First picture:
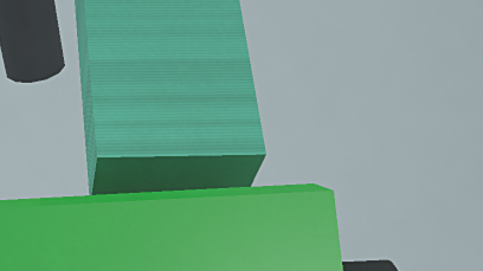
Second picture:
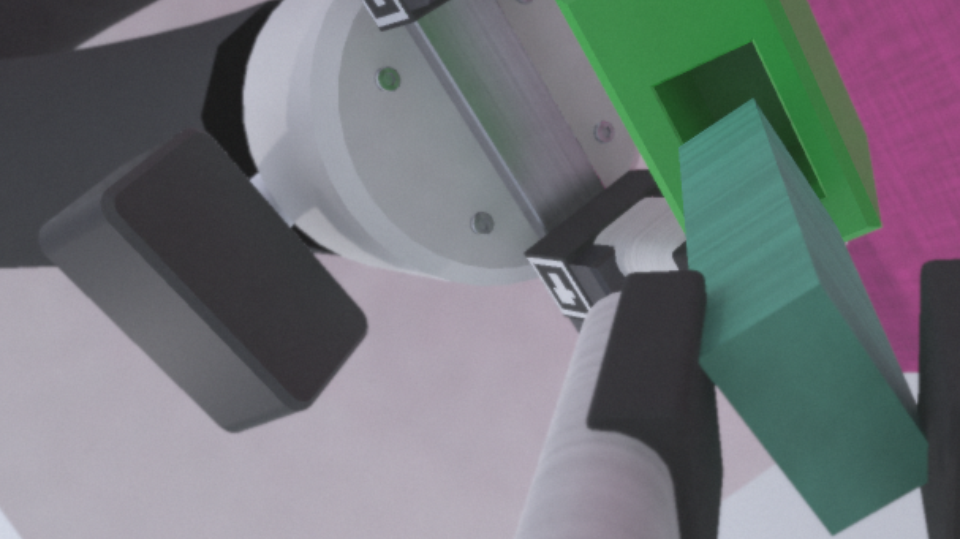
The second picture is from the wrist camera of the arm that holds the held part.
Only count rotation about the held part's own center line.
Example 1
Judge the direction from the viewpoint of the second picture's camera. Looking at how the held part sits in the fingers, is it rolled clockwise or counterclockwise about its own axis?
counterclockwise
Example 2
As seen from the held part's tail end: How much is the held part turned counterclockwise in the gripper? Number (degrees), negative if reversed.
+29
